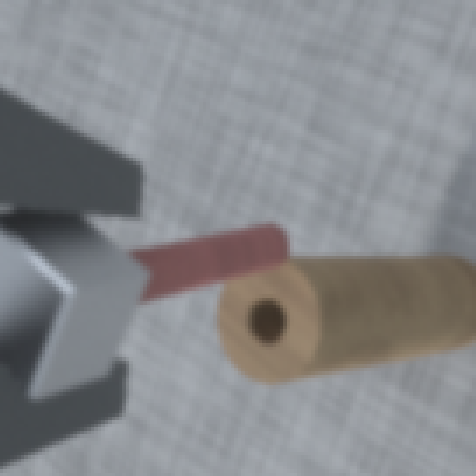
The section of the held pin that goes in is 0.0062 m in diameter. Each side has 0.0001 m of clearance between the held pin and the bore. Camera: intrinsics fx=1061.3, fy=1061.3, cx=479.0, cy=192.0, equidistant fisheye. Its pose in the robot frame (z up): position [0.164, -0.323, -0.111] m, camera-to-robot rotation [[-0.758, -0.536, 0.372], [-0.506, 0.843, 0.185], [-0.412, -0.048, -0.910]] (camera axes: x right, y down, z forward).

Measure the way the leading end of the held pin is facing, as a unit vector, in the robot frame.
[0.11, -0.08, -0.99]
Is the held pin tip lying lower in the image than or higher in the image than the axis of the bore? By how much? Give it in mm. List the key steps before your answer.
Leading end at x=271, y=245, bore at x=266, y=320
Gap along the axis ≈ 1.9 mm
Pushed straight in, it lands at x=279, y=245
Its miss has a component of 74.2 px toward the top of the picture
Scale that way ≈ 7.32 px/mm
Offset = 74.2 / 7.32 = 10.1 mm
So: 10.1 mm higher
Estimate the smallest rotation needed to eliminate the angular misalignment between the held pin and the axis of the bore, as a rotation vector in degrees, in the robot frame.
[5, 6, 0]
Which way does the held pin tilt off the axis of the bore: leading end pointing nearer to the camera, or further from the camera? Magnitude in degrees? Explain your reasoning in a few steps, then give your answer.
If it were straight, the held pin would be seen about 36° from end-on
It's seen about 34° from end-on
Its rear end leans 36 - 34 = 2° nearer to the camera, so its leading end points further from the camera
So: 2 degrees further
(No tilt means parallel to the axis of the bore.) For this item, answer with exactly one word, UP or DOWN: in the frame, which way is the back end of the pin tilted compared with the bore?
DOWN
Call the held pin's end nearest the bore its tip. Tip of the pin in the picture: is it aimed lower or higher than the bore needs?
higher
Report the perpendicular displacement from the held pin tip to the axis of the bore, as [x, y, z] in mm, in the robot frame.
[-3.9, 9.7, 0.0]
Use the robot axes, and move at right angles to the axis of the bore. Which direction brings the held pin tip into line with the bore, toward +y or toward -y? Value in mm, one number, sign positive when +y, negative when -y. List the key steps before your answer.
Move toward the bottom of the picture ≈ 10.1 mm, along [-0.60, 0.80, 0.00]
Move further from the camera ≈ 2.7 mm, along [0.80, 0.60, 0.00]
y: 10.1 × 0.8 + 2.7 × 0.6 = 9.7 mm
So: +9.7
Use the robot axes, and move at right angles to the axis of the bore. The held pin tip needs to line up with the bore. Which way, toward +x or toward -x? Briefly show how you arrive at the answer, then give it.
Move toward the bottom of the picture ≈ 10.1 mm, along [-0.60, 0.80, 0.00]
Move further from the camera ≈ 2.7 mm, along [0.80, 0.60, 0.00]
x: 10.1 × -0.6 + 2.7 × 0.8 = -3.9 mm
So: -x
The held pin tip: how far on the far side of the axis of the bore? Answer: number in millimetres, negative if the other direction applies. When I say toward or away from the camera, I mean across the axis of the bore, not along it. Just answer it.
-2.7
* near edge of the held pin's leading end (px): x=290, y=244
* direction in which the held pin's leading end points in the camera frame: [0.36, -0.08, 0.93]
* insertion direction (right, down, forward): [0.41, 0.05, 0.91]
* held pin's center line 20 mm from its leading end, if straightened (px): x=174, y=244
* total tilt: 8 degrees
